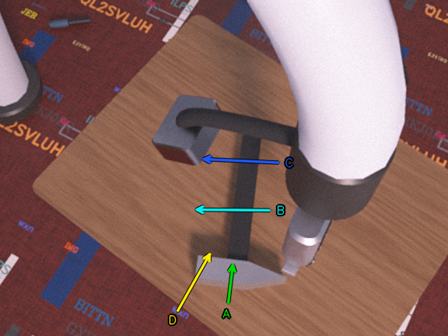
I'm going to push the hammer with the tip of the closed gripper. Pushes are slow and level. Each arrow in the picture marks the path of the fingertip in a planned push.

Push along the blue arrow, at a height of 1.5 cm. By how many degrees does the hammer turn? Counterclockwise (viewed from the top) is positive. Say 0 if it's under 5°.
32
